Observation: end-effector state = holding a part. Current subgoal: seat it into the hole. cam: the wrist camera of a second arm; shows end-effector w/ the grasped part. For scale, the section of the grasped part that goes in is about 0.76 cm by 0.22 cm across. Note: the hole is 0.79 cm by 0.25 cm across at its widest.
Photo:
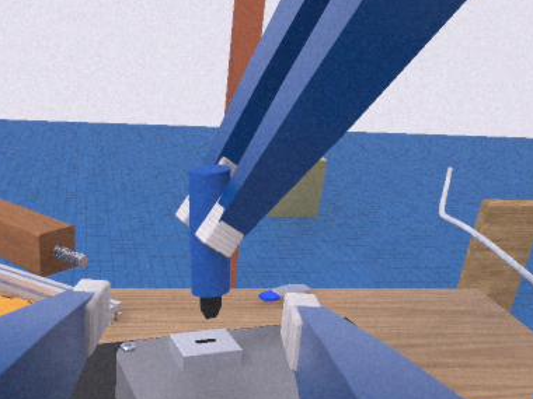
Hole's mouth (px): (205, 341)
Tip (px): (211, 317)
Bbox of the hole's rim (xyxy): [194, 338, 216, 343]
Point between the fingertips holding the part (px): (201, 236)
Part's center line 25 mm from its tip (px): (210, 248)
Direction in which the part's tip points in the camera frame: [0.03, 0.87, 0.49]
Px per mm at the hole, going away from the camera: 1.4
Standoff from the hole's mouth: 10 mm
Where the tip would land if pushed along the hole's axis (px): (208, 344)
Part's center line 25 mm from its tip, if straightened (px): (217, 248)
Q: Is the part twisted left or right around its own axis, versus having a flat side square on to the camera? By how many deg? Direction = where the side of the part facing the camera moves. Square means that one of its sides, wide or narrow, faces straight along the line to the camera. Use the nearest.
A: Hard to tell from this view: somewhere between 9 degrees right and 39 degrees right. A closer look or another angle would help.
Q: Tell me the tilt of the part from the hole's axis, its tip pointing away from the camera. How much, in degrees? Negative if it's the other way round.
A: 1
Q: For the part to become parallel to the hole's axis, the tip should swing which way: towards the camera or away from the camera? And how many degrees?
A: 1 degree towards
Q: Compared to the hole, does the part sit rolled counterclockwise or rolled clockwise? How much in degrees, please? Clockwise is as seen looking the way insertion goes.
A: Hard to tell from this view: probably between 22 degrees clockwise and 8 degrees counterclockwise. A closer look or another angle would help.
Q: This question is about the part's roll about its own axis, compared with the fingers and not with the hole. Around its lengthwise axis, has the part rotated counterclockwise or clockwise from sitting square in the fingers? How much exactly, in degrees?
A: Can't tell exactly from this view: probably between 15 degrees clockwise and 15 degrees counterclockwise. A closer look or another angle would help.
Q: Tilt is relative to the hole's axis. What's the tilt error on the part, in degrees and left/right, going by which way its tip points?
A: 5° right
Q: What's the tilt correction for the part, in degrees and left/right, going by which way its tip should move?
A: 5° left
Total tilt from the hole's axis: 5 degrees
